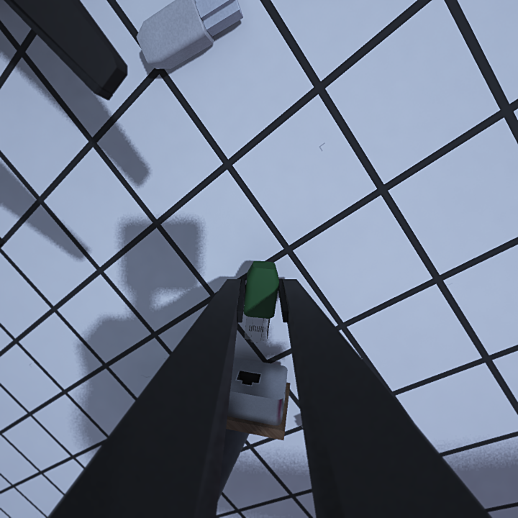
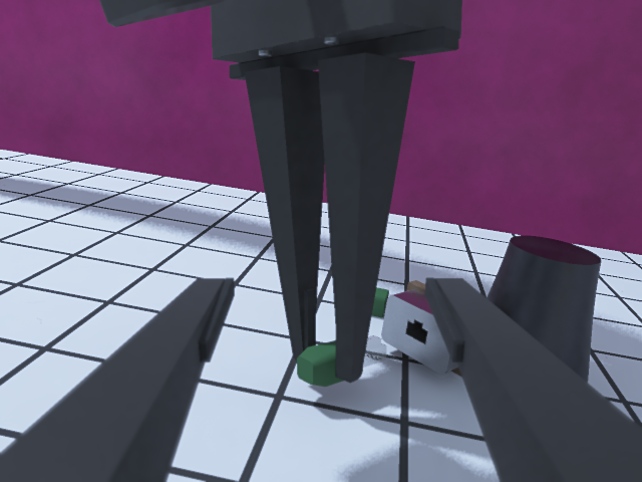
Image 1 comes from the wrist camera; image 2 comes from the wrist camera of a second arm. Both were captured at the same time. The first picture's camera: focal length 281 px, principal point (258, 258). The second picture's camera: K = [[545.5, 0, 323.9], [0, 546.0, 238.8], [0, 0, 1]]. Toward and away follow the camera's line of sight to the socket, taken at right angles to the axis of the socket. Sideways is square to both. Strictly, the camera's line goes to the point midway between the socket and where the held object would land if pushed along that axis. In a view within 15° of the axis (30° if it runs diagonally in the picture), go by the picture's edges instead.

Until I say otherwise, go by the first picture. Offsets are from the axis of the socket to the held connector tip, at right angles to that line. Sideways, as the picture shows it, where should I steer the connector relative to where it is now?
Further left
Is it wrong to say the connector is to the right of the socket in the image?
No
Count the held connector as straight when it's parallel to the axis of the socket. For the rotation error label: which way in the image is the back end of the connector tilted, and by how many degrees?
Right, 4°
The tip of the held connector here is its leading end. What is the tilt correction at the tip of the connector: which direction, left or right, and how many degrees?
Right, 4°
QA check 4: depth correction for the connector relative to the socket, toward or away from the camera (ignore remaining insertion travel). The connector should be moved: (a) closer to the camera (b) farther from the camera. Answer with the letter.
a
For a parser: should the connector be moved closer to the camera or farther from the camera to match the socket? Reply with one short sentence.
It should be moved closer to the camera.
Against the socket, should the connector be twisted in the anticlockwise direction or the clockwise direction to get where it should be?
clockwise
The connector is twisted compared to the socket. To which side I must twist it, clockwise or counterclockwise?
Clockwise
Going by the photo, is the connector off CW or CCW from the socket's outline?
It's off 11° CCW.
